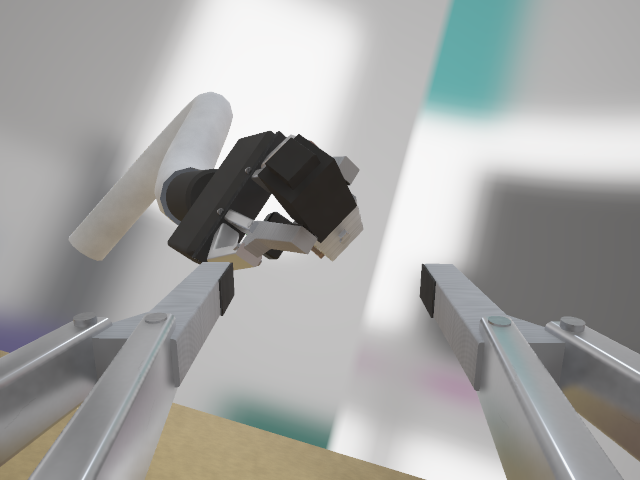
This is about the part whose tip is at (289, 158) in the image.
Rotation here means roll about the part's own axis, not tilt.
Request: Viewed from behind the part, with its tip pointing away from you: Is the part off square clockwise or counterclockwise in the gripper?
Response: counterclockwise
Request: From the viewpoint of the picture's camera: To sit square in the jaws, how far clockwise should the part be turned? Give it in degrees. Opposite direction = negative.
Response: -14.3
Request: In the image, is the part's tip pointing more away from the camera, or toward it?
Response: toward
